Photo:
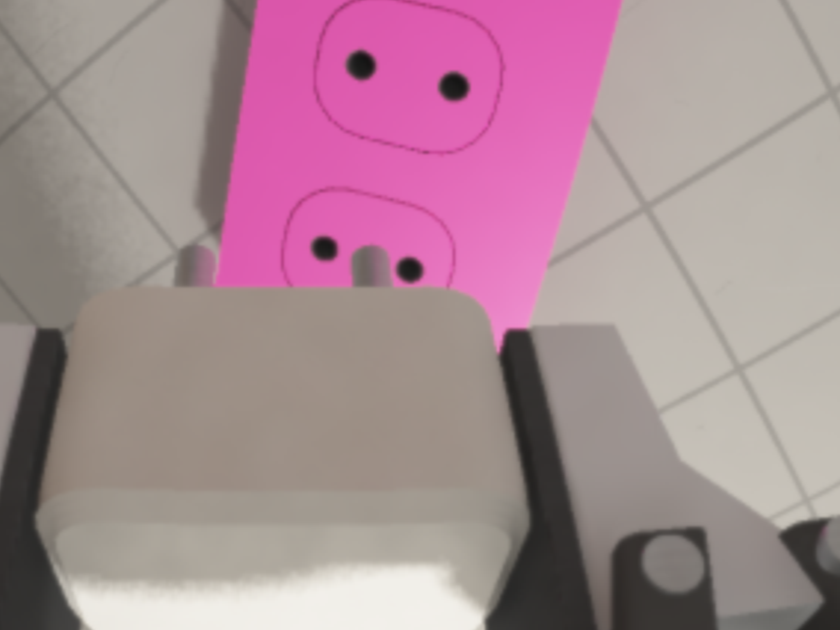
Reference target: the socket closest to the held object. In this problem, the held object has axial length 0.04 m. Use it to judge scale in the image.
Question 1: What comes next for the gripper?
Tilt the held object's tail end 12 deg left and 17 deg up in the image, pivoting on its tip. Turn it 7 deg clockwise, as seen from its tail end. Shift the held object 4.6 mm right and 0.5 mm down in the image. Then guide it straight in.

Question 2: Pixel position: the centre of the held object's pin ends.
(283, 256)

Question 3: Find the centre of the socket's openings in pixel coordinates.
(407, 75)

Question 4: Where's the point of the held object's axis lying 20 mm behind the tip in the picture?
(283, 399)

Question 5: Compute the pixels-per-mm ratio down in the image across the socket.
4.9

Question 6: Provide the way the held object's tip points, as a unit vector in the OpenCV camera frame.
[0.00, -0.66, 0.75]

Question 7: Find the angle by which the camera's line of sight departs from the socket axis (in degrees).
14

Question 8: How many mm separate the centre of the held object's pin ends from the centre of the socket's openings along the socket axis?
Can't tell exactly from nearly end-on: about 79 to 98 mm. A look from the side would settle it.

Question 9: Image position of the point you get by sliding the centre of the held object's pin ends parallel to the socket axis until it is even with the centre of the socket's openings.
(384, 71)
